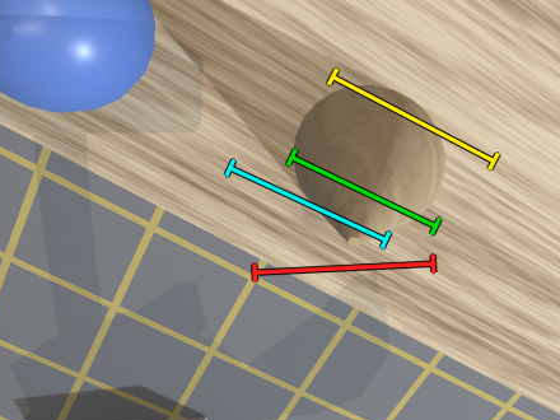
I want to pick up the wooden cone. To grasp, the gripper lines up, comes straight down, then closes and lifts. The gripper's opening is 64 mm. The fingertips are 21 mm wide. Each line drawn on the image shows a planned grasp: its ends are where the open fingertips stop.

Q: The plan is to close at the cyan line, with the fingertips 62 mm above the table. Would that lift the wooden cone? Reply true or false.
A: true
